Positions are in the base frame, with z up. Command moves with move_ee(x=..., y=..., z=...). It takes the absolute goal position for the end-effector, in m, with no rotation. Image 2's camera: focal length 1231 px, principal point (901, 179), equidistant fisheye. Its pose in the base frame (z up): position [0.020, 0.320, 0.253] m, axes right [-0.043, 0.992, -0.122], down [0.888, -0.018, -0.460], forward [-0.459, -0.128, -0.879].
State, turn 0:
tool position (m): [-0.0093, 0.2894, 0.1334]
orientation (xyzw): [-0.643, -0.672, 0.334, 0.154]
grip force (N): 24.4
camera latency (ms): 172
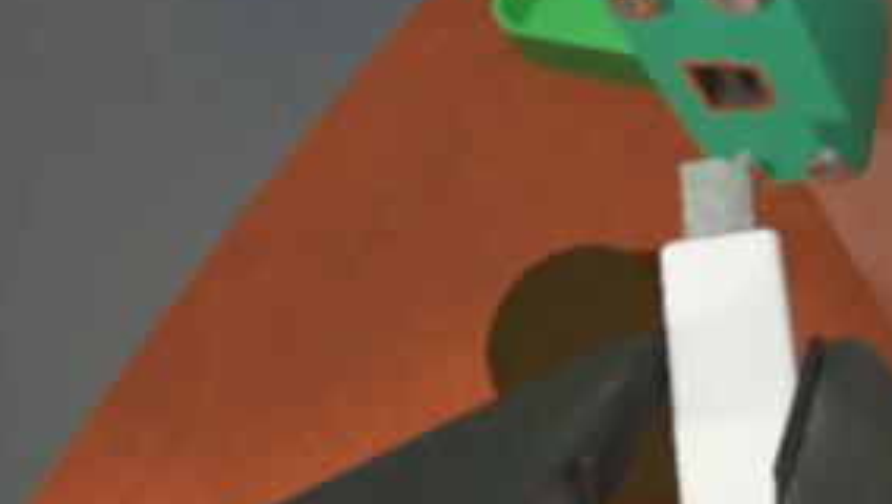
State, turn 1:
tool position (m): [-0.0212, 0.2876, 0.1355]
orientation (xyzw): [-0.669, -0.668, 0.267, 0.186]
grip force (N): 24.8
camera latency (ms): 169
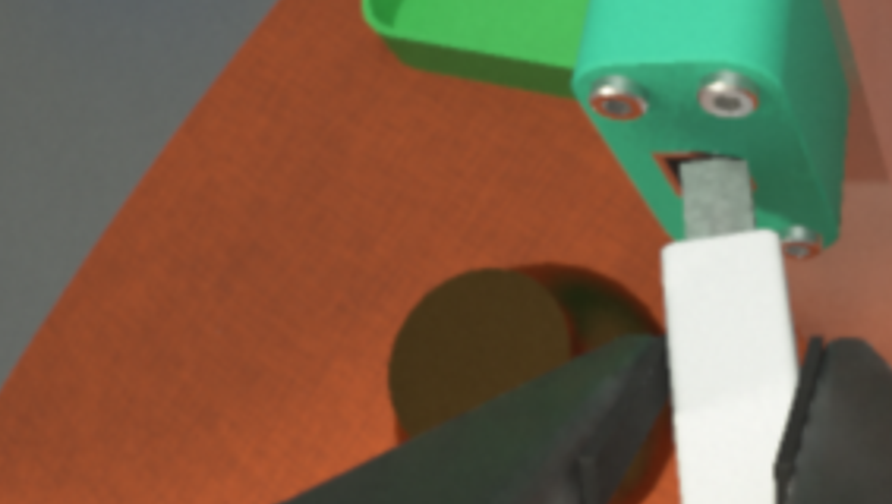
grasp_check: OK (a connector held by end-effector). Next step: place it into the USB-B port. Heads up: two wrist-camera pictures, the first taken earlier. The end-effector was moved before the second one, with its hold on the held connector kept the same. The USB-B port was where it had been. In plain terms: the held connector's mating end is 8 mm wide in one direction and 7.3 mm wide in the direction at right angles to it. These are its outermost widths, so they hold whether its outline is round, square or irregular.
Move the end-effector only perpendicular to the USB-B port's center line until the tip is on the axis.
move_ee(x=-0.0212, y=0.2858, z=0.1343)
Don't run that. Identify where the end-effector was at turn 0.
[-0.0093, 0.2894, 0.1334]
